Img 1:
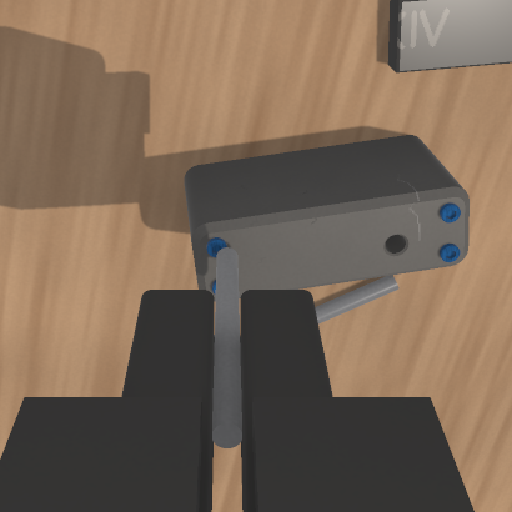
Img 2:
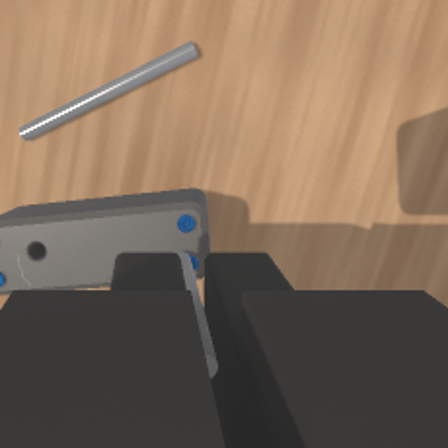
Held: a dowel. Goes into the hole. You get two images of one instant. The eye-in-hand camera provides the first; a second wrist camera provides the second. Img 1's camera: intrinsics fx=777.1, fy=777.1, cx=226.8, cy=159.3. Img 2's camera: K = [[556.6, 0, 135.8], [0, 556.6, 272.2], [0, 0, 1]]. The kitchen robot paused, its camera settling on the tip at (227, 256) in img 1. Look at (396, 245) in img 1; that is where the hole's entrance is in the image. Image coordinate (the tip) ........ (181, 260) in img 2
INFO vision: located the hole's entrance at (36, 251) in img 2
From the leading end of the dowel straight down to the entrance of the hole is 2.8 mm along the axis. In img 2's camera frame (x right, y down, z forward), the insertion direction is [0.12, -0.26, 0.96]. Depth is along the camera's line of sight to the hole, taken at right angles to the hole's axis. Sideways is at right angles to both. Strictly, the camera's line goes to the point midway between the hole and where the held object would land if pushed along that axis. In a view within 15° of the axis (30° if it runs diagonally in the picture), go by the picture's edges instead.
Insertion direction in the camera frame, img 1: [-0.10, -0.40, 0.91]
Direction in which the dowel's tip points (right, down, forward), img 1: [0.00, -0.35, 0.94]
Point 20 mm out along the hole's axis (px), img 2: (12, 269)
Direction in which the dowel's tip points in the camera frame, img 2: [0.02, -0.31, 0.95]
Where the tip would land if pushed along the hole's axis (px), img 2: (182, 258)
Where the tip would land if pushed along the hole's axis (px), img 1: (226, 250)
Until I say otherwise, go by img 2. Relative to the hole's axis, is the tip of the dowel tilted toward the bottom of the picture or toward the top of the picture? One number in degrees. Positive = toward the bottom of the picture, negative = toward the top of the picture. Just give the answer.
-3.3
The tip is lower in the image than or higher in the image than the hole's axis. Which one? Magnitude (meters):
Lower, 0.0007 m
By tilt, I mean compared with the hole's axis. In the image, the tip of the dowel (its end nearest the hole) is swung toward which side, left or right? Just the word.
left
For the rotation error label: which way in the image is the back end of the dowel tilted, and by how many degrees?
Right, 5.9°
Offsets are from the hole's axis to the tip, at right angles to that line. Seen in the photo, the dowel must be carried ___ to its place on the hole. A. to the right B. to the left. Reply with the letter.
B
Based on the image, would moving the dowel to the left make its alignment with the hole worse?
No
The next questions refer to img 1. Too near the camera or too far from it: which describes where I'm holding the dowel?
Too near the camera.
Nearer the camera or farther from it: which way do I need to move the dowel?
Farther from it.
